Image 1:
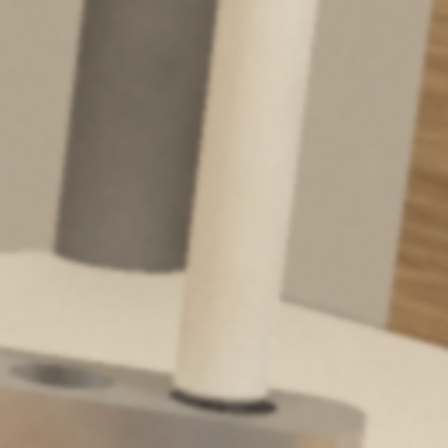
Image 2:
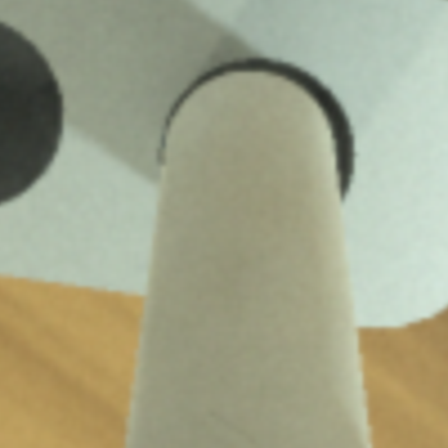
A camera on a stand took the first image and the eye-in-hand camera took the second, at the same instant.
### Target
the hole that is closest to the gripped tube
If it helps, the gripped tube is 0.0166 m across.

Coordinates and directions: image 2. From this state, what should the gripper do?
It's lined up and straight, so guide it straight in.
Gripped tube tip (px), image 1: [219, 392]
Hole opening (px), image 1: [223, 401]
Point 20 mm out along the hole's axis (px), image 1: [238, 288]
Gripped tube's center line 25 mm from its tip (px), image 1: [237, 250]
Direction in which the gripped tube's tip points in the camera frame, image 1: [-0.12, 0.98, 0.15]
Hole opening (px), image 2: [257, 156]
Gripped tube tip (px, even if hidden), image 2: [249, 153]
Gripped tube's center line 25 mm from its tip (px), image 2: [249, 225]
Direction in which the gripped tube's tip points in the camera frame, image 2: [0.01, -0.44, 0.90]
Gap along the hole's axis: 1.4 mm
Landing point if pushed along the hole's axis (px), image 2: [249, 149]
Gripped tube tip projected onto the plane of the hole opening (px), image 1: [218, 400]
